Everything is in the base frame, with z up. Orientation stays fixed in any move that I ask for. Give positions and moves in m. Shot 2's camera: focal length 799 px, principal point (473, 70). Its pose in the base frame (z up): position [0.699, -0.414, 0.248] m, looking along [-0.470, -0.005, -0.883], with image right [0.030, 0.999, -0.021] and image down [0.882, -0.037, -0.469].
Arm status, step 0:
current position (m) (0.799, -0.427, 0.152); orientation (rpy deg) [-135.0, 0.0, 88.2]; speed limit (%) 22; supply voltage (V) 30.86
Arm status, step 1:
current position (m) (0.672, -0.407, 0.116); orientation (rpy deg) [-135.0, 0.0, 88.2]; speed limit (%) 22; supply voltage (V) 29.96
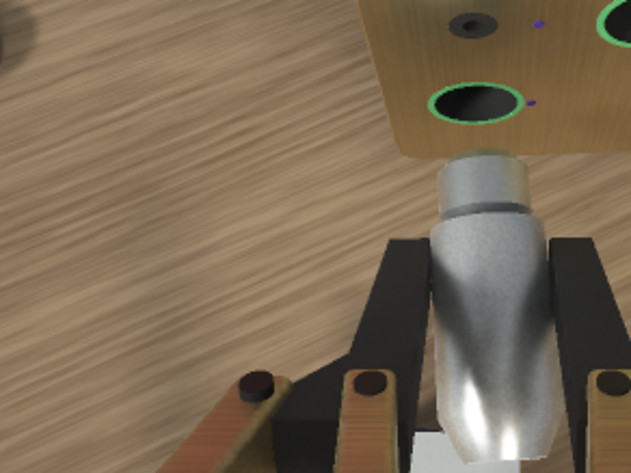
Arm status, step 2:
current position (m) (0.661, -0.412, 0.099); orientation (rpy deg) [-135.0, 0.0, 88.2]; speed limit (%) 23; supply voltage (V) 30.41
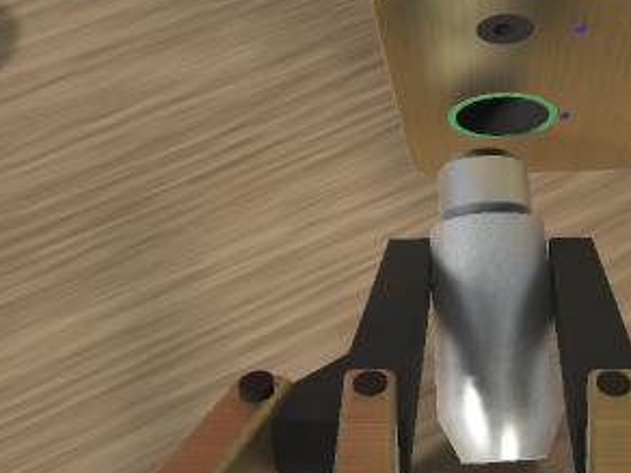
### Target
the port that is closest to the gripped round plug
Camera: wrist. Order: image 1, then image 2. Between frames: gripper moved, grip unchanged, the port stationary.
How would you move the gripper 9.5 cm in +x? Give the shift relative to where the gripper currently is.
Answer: (0.095, 0.000, 0.000)

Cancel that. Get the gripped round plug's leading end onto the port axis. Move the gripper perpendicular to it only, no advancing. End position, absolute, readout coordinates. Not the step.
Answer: (0.661, -0.408, 0.104)
